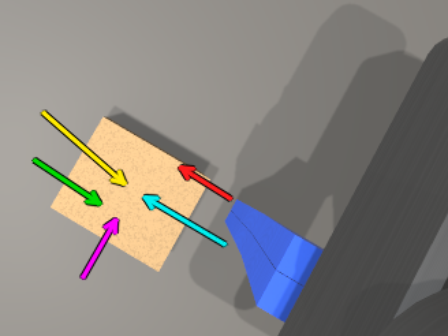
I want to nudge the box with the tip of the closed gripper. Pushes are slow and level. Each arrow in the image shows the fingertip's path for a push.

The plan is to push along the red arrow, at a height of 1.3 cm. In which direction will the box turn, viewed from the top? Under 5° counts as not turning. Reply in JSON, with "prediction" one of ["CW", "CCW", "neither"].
{"prediction": "CCW"}
